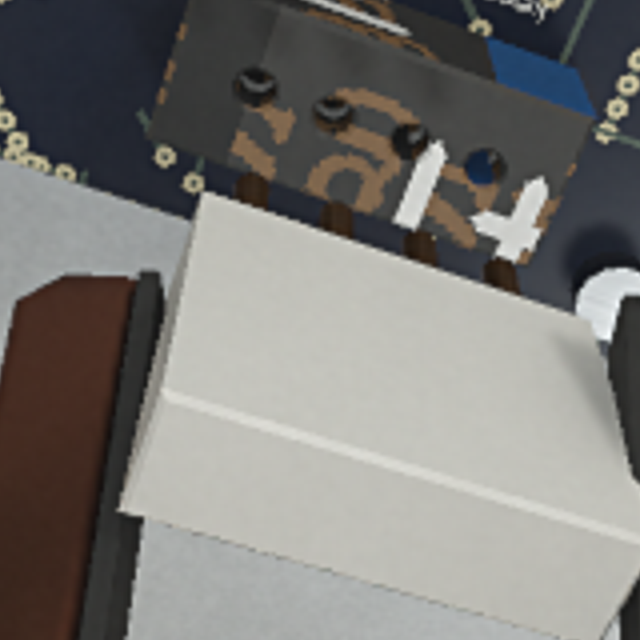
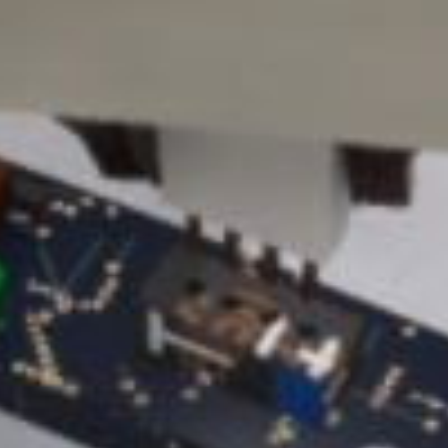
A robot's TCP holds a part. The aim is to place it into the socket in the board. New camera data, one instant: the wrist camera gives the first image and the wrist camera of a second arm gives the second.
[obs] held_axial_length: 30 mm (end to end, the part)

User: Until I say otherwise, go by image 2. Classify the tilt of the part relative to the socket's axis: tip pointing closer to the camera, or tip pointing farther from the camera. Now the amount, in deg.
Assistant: 0°
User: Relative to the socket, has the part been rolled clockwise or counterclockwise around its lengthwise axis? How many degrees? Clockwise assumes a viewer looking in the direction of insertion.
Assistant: 0°
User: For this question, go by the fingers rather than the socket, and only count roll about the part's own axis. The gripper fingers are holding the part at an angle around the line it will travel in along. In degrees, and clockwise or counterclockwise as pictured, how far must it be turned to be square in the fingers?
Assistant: 18 degrees, counterclockwise
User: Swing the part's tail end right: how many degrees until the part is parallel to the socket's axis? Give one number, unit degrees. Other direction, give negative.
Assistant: 0
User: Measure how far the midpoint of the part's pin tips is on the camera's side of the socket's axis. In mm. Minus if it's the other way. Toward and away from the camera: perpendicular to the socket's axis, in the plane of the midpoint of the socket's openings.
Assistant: 3
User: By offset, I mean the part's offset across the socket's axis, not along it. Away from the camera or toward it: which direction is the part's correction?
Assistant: Away from the camera.
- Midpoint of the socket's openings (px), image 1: [371, 131]
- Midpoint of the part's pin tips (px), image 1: [377, 231]
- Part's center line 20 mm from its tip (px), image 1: [385, 403]
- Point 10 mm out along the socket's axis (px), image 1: [373, 191]
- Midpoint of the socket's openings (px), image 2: [249, 308]
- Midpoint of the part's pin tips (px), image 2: [250, 271]
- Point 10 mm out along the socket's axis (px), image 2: [251, 255]
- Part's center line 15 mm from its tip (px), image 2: [253, 186]
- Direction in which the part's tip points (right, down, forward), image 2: [0.02, 0.45, 0.89]
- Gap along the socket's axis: 10 mm
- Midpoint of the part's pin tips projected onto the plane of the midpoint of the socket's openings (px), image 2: [249, 324]
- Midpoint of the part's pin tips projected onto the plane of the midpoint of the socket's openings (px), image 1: [374, 168]
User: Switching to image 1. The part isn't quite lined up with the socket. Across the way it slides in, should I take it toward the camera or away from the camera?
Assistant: toward
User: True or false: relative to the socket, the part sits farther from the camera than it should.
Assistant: True
